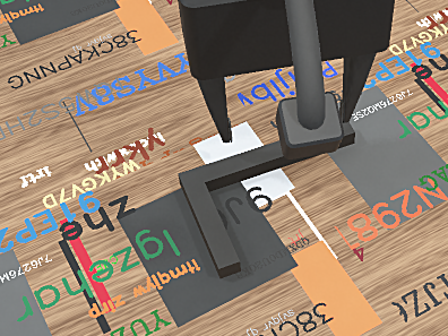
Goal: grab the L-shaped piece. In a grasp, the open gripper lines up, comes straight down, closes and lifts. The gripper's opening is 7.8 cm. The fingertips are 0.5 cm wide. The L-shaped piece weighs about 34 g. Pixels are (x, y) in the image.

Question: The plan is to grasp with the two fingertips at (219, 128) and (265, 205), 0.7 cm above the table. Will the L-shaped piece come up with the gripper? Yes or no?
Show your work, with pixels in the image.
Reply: Way in: clear.
The fingers overlap it by 0.6 cm from their tips.
Width at the pads: 1.4 cm
Once gripped, the pads press on it head-on.
Weight: about 34 g
Center of mass: (249, 181), 1.5 cm horizontally from the middle of where it's gripped
The pads can hold that.
Answer: Yes
